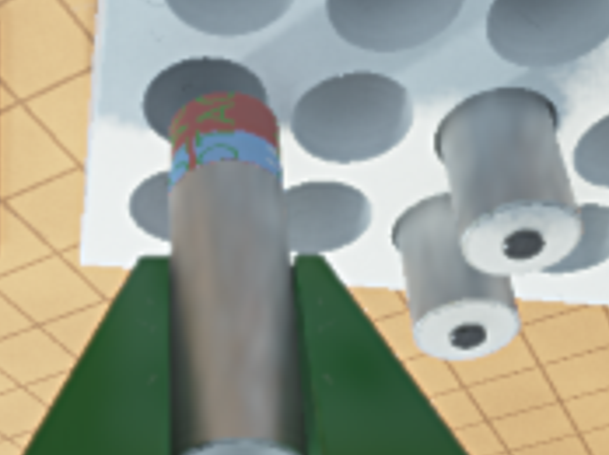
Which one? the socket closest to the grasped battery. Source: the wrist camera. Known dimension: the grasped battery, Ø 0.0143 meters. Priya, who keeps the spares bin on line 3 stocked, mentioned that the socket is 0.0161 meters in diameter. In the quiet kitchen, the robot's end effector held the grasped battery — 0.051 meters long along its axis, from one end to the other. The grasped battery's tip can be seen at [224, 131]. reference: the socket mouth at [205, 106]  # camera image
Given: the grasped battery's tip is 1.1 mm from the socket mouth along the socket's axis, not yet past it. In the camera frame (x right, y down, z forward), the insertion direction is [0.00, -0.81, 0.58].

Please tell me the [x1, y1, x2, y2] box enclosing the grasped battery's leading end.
[169, 90, 279, 170]

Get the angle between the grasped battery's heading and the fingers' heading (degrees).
6 deg

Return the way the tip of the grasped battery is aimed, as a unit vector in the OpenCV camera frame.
[0.00, -0.81, 0.58]

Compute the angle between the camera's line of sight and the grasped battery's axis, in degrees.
44 deg

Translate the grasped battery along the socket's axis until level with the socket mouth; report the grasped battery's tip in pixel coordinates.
[223, 125]

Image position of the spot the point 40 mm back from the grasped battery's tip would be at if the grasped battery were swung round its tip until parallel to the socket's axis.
[235, 392]

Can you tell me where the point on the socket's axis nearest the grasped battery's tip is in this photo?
[205, 112]

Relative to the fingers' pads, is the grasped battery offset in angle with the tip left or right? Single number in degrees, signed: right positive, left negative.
0

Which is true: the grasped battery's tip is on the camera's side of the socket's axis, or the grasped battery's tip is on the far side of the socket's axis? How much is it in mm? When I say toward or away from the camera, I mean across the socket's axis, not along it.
Far side, 3.6 mm

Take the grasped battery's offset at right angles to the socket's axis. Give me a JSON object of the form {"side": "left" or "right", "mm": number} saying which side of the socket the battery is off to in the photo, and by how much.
{"side": "right", "mm": 2.3}
